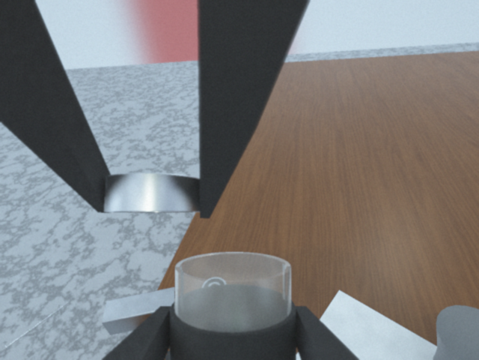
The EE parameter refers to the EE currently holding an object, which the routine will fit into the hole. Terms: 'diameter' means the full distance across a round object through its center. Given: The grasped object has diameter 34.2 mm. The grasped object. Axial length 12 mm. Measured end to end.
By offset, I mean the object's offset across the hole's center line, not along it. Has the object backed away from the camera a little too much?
Yes

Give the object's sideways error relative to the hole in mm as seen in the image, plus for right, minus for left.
-28 mm

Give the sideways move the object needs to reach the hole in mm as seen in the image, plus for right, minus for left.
+28 mm

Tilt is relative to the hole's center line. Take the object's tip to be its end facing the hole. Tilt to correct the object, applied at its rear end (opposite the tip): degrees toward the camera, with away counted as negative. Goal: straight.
5°
